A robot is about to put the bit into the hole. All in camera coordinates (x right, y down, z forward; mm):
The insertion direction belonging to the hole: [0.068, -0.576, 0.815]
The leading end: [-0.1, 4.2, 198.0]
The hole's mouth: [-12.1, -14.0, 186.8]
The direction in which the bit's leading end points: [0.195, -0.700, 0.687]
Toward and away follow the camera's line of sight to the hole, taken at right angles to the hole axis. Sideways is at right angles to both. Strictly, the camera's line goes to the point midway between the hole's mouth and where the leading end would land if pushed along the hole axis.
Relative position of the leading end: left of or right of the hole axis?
right

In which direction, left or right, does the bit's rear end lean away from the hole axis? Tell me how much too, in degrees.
6° left

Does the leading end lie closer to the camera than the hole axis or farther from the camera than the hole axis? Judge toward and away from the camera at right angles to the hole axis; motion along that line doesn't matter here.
farther

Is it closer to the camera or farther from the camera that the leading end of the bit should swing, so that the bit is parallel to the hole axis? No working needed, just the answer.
farther
